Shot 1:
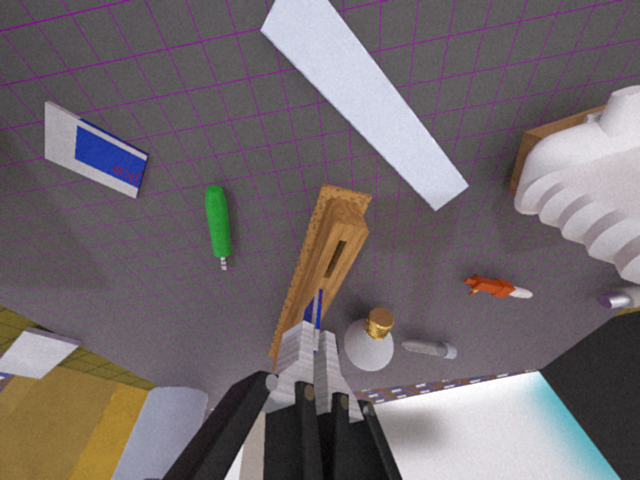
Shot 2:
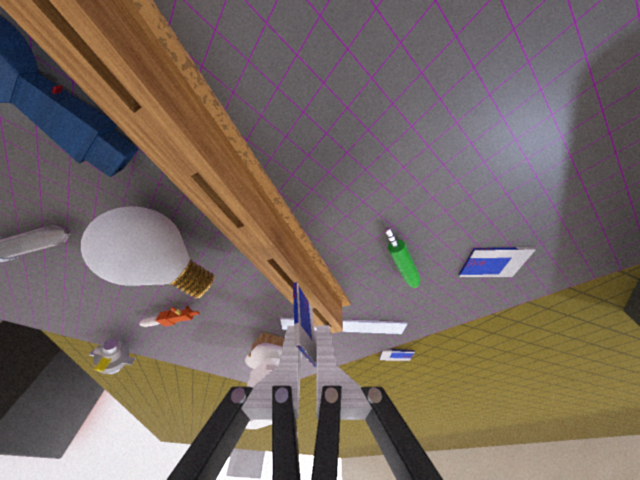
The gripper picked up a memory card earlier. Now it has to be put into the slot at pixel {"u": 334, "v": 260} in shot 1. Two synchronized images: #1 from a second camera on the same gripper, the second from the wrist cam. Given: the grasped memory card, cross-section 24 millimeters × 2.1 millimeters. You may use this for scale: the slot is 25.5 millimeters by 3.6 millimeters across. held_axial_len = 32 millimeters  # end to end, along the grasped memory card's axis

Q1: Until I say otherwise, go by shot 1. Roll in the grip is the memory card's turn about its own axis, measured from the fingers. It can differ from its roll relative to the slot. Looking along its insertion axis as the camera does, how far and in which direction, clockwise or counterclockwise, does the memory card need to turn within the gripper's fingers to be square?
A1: It needs to turn 19° clockwise in the fingers.

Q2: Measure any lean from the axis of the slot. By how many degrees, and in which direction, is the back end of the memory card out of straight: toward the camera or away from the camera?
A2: 3°, toward the camera

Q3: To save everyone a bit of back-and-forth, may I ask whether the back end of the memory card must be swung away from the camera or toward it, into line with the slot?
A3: Away

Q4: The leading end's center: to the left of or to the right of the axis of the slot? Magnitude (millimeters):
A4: 13.4 mm left

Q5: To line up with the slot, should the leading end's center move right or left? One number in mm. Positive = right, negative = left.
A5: 13.4

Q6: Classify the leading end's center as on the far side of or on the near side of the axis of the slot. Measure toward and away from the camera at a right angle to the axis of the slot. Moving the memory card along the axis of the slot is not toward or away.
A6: Far side

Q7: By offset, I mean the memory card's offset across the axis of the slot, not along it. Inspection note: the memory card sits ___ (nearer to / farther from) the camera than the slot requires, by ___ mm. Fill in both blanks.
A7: Farther from, 27.3 mm

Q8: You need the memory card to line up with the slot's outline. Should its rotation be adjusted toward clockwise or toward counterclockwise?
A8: It should be adjusted toward counterclockwise.

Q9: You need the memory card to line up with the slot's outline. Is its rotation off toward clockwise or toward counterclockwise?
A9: It's off toward clockwise.

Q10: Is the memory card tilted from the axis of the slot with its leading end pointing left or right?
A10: Right

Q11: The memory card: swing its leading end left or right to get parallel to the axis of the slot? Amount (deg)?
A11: 9 deg left
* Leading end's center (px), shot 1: (312, 301)
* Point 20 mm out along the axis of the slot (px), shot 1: (340, 295)
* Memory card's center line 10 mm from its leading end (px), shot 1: (310, 317)
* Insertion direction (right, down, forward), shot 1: [-0.06, -0.65, 0.76]
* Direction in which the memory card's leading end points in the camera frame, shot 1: [0.10, -0.62, 0.78]
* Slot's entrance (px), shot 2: (321, 318)
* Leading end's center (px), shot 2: (303, 295)
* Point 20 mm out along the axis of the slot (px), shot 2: (321, 351)
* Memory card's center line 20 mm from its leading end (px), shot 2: (305, 330)
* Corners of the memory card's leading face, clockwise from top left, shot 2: (292, 282), (296, 281), (312, 307), (308, 308)
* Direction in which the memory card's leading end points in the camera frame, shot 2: [-0.10, -0.63, 0.77]
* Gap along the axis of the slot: 2.7 mm
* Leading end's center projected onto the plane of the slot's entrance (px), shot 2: (303, 291)
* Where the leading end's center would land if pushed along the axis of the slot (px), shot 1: (312, 297)

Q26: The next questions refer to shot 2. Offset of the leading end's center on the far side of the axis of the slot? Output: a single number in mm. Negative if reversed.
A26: -28.1

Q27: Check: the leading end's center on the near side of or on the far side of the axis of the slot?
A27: Near side

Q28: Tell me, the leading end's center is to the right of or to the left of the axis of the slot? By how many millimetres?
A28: 11.6 mm left

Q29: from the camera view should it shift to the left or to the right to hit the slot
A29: to the right
